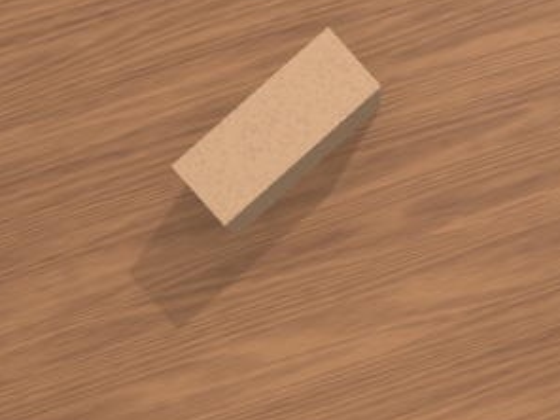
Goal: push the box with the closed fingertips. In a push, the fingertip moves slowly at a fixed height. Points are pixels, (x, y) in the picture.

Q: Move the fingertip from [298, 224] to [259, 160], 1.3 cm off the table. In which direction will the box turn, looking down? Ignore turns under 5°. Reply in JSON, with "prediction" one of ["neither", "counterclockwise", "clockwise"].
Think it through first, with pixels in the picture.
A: In the picture, it goes mostly up.
The center of mass is at [280, 135].
The push's line passes left of the center of mass.
Pushing up, left of the center of mass, turns it clockwise.
Answer: {"prediction": "clockwise"}
